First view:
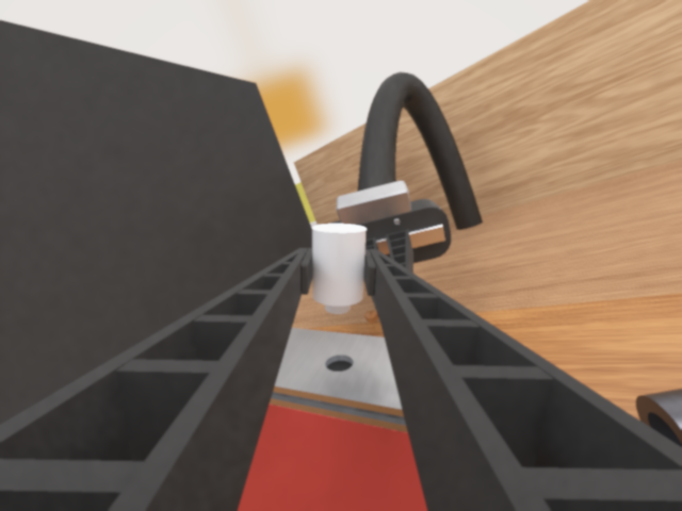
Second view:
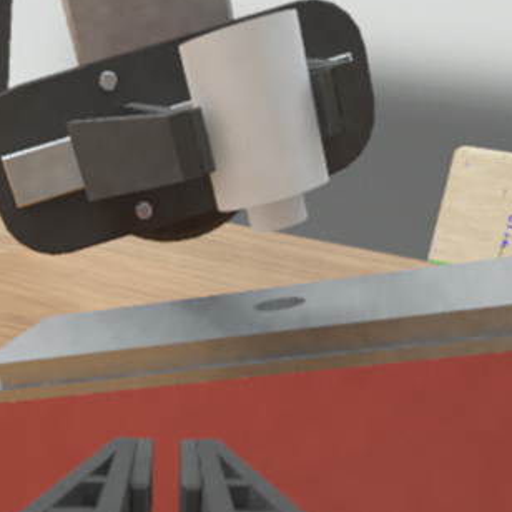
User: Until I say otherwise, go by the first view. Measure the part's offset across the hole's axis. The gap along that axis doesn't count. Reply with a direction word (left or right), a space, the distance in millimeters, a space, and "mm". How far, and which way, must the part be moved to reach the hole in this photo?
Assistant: left 1.0 mm
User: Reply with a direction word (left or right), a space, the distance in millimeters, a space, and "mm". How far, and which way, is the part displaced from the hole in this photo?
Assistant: right 1.0 mm
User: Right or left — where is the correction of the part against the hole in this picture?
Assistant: Left
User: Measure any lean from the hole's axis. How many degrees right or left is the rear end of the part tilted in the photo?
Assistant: 6° right.
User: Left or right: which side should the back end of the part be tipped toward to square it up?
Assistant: Left
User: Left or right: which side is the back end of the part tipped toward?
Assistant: Right
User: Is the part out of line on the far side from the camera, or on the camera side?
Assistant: On the far side from the camera, 11.6 mm.
